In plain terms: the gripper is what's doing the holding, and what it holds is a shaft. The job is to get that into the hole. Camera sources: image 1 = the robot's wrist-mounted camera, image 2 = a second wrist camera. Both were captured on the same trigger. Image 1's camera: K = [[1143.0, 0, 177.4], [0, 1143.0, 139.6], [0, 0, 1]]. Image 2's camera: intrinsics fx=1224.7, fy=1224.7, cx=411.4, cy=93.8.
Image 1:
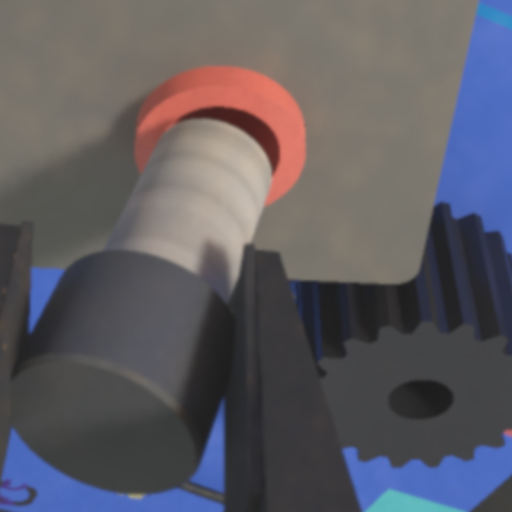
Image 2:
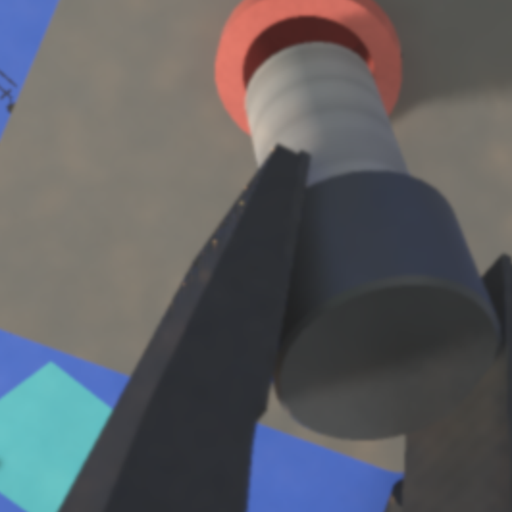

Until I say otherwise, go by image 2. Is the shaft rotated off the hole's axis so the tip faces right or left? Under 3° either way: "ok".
left
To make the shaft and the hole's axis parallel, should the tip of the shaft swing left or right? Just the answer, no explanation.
right
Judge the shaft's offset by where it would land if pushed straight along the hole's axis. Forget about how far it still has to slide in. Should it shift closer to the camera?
Yes
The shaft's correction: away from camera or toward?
Toward the camera.
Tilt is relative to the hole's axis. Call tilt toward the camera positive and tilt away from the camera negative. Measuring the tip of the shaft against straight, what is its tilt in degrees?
+6.1°
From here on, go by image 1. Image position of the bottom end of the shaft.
(212, 167)
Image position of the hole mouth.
(219, 153)
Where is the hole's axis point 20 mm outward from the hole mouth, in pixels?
(216, 278)
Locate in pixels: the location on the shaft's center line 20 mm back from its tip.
(160, 288)
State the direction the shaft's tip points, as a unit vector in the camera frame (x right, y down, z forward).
[0.29, -0.60, 0.74]
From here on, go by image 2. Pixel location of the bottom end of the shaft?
(310, 97)
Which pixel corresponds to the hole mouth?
(308, 75)
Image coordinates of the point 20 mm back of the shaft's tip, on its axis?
(347, 219)
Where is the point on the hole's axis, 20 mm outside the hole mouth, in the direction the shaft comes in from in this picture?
(298, 172)
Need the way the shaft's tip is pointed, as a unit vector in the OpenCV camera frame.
[-0.23, -0.57, 0.79]
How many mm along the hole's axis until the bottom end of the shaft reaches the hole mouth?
3 mm
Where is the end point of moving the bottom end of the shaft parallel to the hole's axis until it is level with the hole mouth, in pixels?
(312, 83)
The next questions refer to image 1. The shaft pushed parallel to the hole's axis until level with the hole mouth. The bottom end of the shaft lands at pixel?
(213, 149)
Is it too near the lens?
Yes
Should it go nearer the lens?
No
